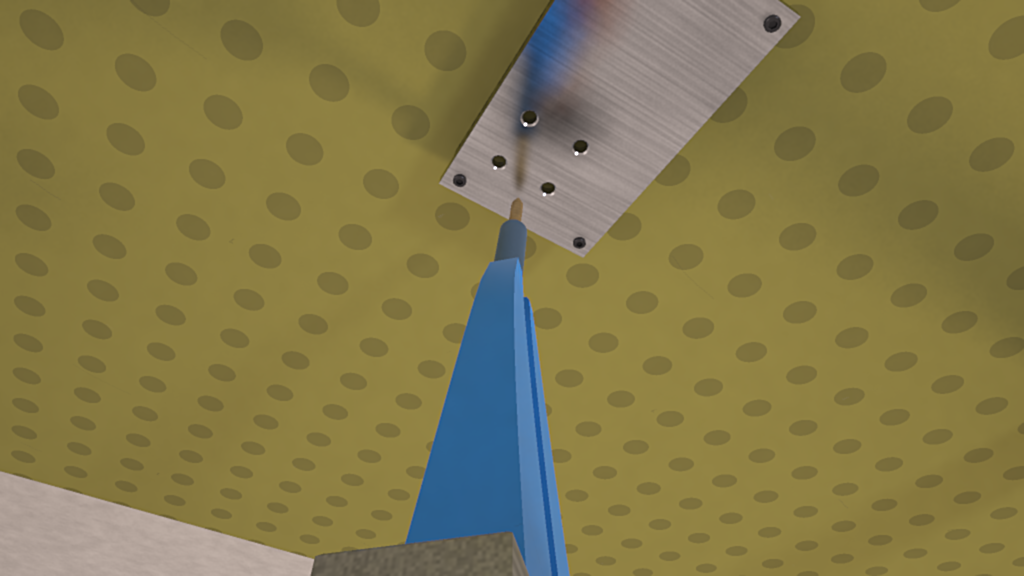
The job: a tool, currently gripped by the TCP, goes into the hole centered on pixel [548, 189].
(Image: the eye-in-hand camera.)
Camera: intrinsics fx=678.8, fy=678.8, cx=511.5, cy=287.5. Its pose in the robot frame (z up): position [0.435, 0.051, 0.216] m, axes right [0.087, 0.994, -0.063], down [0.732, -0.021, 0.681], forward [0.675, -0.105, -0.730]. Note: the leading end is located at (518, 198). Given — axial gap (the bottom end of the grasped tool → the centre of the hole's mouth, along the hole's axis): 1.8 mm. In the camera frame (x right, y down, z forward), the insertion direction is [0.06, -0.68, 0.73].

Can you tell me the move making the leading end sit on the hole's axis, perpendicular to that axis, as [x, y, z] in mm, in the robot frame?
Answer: [-2.1, 10.5, 0.0]
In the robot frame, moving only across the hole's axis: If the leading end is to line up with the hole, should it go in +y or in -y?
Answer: +y
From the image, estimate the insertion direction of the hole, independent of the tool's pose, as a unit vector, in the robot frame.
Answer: [0.00, 0.00, -1.00]
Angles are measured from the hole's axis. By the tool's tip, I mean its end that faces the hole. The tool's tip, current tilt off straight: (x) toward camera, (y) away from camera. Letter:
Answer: y
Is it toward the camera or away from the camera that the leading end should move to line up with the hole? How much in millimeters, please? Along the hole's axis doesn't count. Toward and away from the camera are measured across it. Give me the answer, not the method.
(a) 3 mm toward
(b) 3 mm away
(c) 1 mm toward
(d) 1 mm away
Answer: a
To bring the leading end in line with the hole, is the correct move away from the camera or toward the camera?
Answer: Toward
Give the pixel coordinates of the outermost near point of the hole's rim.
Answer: (548, 183)
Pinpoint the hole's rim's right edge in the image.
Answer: (555, 189)
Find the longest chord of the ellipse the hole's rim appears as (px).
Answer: 14
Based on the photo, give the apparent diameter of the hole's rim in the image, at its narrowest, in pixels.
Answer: 12
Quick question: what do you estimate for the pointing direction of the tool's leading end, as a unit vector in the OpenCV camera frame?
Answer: [0.06, -0.50, 0.86]
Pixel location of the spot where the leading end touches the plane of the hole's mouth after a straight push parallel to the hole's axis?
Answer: (518, 195)
